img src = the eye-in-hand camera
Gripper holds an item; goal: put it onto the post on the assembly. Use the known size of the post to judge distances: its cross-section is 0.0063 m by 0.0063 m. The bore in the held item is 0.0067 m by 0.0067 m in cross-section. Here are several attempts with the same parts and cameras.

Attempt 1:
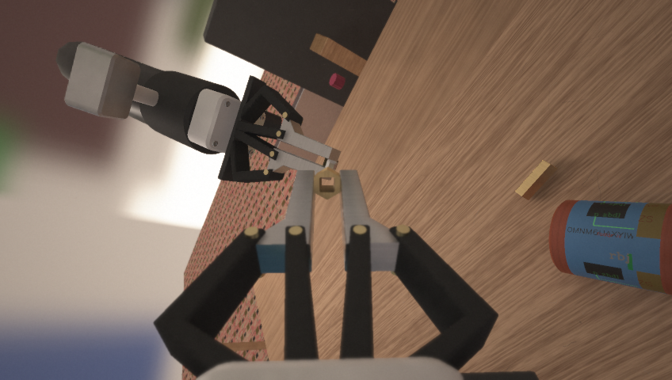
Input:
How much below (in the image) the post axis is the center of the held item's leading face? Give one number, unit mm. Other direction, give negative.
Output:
6.2
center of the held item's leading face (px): (327, 179)

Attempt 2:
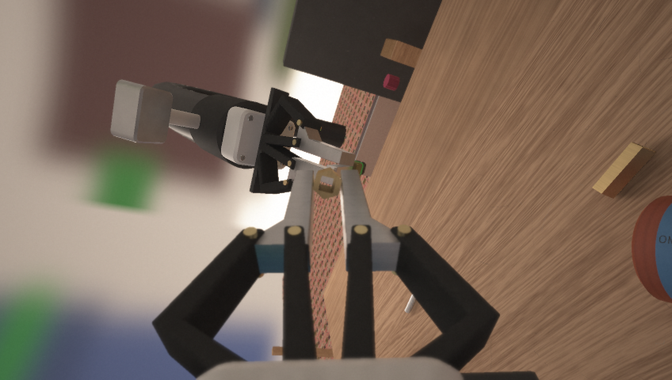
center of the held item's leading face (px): (327, 179)

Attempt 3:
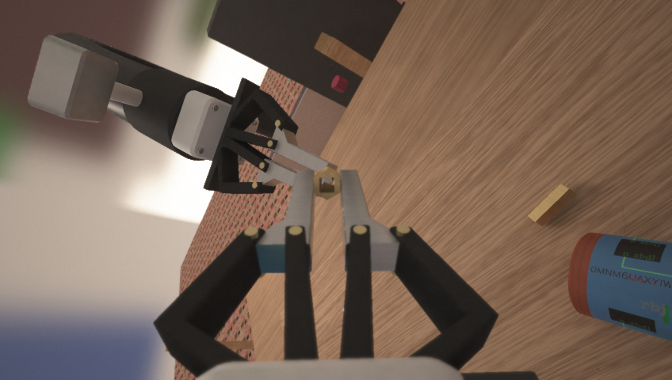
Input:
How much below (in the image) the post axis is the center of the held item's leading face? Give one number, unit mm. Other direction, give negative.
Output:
-3.9
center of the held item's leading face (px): (328, 178)

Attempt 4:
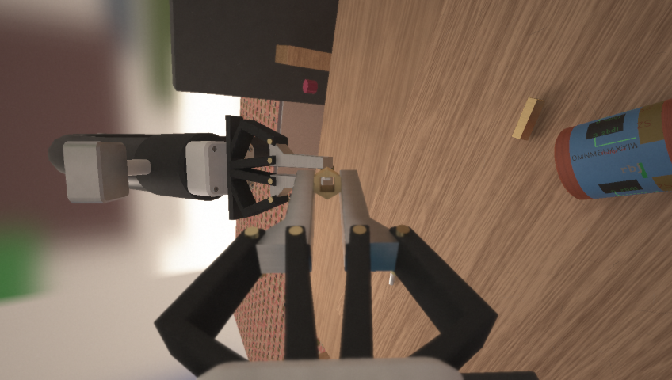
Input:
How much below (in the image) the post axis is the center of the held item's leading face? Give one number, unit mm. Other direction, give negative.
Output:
0.0
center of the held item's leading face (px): (327, 179)

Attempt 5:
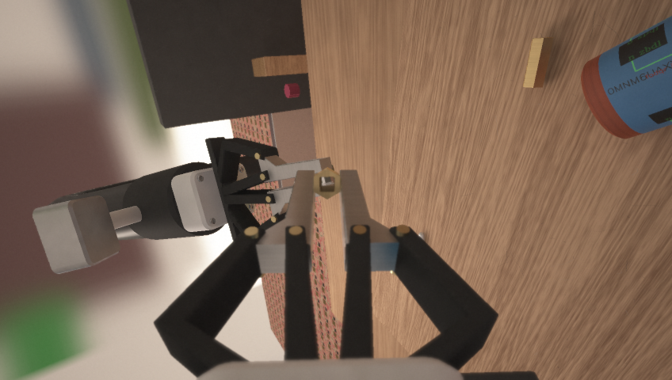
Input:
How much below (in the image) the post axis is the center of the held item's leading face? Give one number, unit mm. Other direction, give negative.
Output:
-0.1
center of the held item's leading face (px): (327, 179)

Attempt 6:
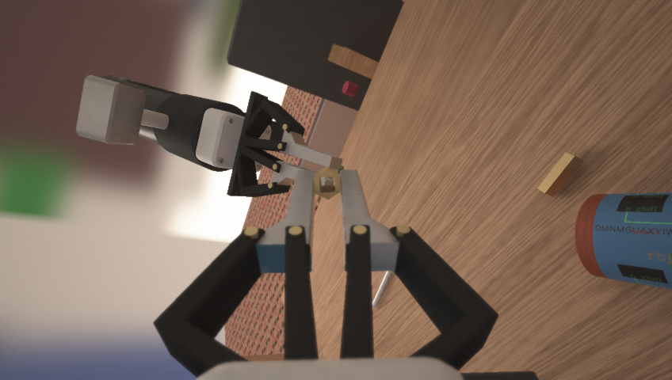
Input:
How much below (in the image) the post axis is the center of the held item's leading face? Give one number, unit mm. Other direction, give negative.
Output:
1.5
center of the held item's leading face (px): (327, 179)

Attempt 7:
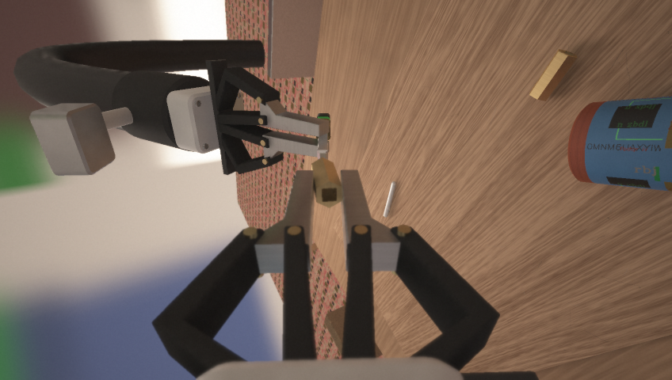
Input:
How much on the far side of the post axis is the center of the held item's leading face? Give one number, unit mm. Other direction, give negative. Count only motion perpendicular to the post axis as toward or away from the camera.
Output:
0.1
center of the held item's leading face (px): (322, 168)

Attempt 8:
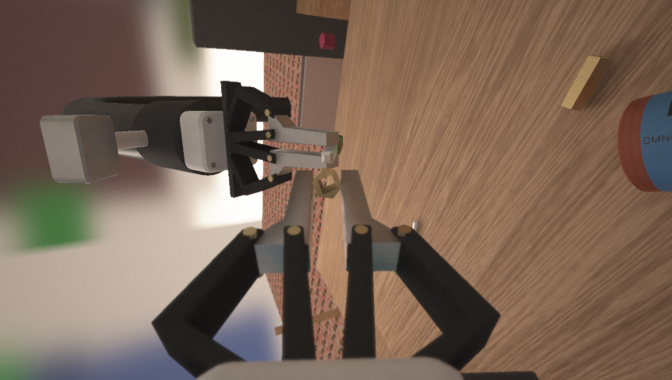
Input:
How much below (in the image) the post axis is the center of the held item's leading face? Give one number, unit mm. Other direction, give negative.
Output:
11.4
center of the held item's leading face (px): (327, 179)
